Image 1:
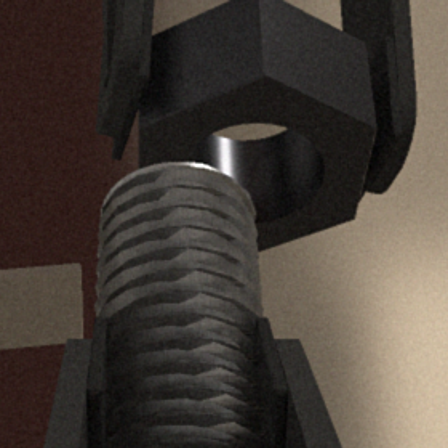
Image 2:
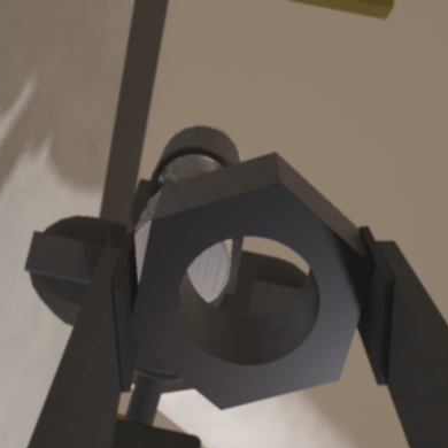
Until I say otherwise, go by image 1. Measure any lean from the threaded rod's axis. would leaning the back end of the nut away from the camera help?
yes

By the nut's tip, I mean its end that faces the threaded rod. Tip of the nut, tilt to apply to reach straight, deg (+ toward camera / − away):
3°

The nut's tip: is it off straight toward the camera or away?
Away, by 3°.

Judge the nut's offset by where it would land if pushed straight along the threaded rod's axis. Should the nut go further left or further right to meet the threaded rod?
left

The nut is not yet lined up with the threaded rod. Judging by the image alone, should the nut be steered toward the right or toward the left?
Toward the left

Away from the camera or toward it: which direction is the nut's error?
Away from the camera.
